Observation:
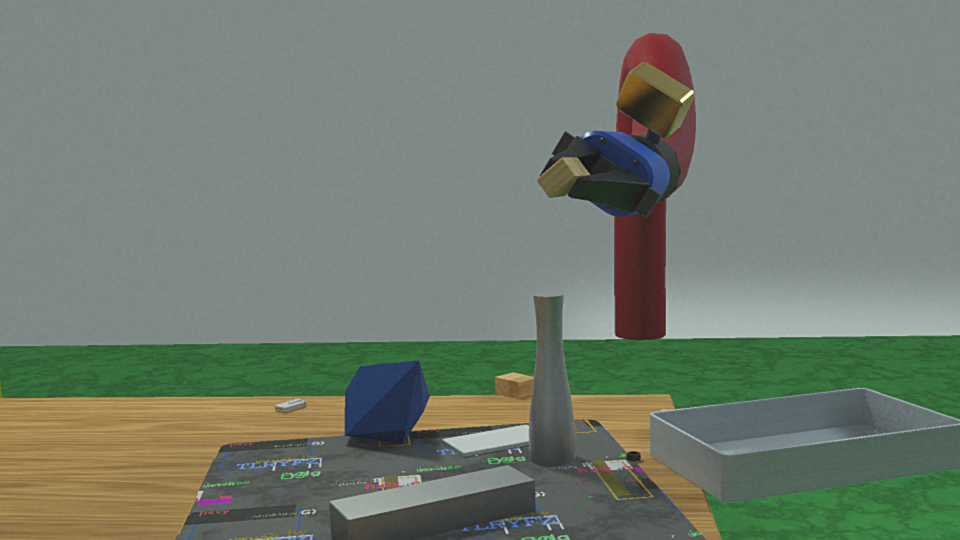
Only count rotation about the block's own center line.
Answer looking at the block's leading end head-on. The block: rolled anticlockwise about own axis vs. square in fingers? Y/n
no
